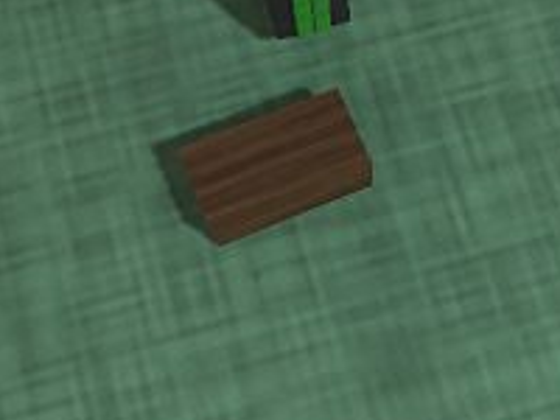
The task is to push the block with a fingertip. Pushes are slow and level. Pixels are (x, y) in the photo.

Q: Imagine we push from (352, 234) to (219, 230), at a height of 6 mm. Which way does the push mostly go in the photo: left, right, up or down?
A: left

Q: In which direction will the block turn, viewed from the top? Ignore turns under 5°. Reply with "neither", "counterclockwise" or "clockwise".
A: clockwise
